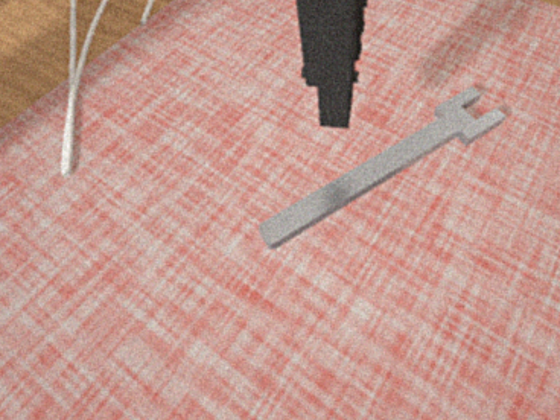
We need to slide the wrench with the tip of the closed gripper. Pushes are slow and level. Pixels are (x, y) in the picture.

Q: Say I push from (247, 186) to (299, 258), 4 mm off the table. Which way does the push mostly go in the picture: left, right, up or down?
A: down

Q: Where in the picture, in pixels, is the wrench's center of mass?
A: (396, 159)

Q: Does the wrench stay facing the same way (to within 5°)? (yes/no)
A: no
